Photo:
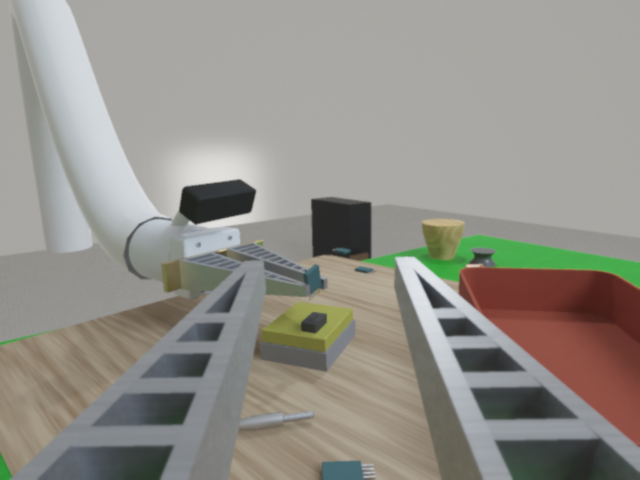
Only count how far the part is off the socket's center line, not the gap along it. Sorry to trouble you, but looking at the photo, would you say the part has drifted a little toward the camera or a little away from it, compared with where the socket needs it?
away

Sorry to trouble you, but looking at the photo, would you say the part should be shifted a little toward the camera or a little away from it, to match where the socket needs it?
toward

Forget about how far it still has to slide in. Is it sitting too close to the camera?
No

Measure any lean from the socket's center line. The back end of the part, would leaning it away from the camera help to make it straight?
Yes

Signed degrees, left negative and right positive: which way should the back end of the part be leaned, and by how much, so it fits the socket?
+4.3°

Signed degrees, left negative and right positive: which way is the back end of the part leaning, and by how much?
-4.3°

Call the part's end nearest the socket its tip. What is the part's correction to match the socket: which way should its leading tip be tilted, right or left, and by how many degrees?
Left, 4.3 degrees
